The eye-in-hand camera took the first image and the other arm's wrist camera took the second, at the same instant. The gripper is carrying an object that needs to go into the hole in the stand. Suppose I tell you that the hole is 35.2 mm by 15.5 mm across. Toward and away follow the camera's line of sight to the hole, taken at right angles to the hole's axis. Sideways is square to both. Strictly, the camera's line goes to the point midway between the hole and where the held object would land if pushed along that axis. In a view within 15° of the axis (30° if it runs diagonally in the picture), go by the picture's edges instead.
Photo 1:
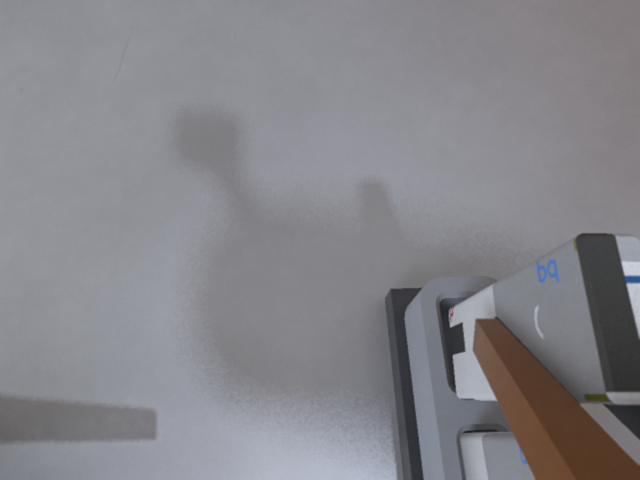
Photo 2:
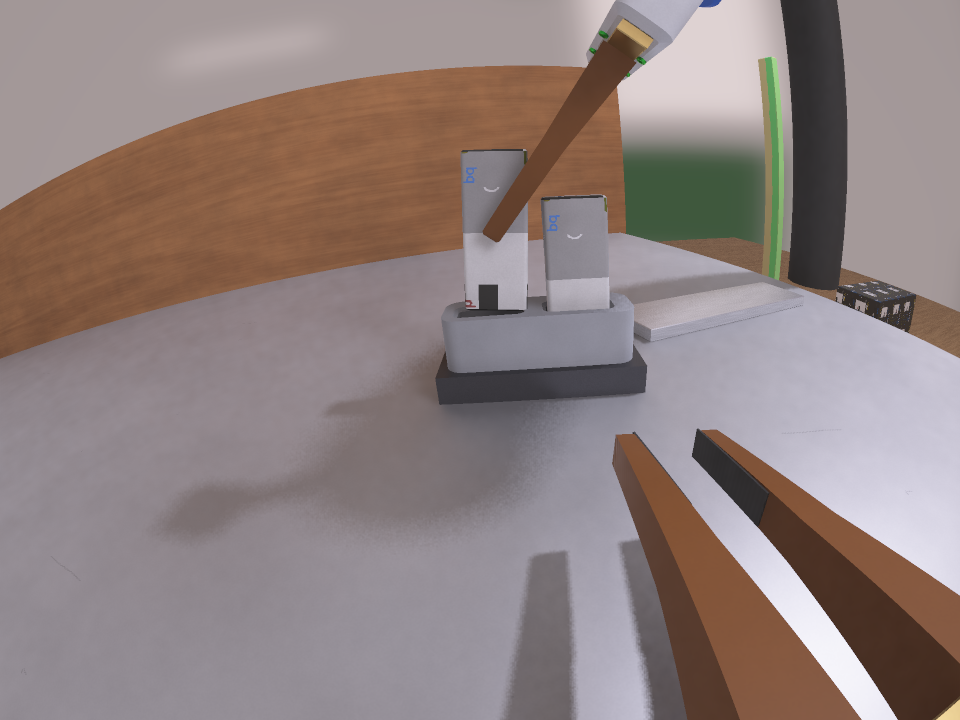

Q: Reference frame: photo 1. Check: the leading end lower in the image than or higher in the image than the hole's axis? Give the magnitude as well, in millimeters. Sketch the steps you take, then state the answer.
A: Leading end at (469, 352), hole at (466, 340)
Gap along the axis ≈ 1.3 mm
Pushed straight in, it lands at (468, 352)
Its miss has a component of 11.5 px toward the bottom of the picture
Scale that way ≈ 2.82 px/mm
Offset = 11.5 / 2.82 = 4.1 mm
=> Lower, 4.1 mm
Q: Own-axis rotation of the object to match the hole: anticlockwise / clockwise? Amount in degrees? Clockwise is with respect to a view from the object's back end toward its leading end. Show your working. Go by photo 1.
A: Across its leading end, its midline runs from (465, 310) to (474, 396)
Matched to the hole, that would run from (463, 310) to (476, 396)
So it's rolled about 2° clockwise
=> Anticlockwise, 2°
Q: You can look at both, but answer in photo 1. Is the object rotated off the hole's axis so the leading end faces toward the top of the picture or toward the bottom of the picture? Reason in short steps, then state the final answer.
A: Leading end at (469, 352)
50 mm back along its center line: (537, 335)
If it were straight, that would be at (533, 321)
The difference has a component of 14.1 px toward the bottom of the picture
At about 4.05 px/mm, that's 14.1 / 4.05 = 3.5 mm
Its back end leans asin(3.5 / 50) = 4° that way, so its leading end points toward the top of the picture
=> Up
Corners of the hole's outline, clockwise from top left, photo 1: (439, 296), (478, 295), (495, 388), (454, 390)
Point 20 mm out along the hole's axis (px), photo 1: (486, 329)
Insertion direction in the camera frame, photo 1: [-0.03, 0.40, 0.92]
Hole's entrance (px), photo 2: (488, 310)
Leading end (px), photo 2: (496, 307)
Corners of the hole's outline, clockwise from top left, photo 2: (458, 308), (520, 303), (521, 312), (455, 317)
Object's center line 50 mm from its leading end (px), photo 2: (495, 215)
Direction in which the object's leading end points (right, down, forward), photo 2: [0.02, 0.91, 0.41]
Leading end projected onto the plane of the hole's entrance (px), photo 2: (497, 309)
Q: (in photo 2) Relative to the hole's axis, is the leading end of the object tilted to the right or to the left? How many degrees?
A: Left, 4°
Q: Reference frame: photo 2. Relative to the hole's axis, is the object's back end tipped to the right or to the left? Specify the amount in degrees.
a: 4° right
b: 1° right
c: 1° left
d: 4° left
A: a
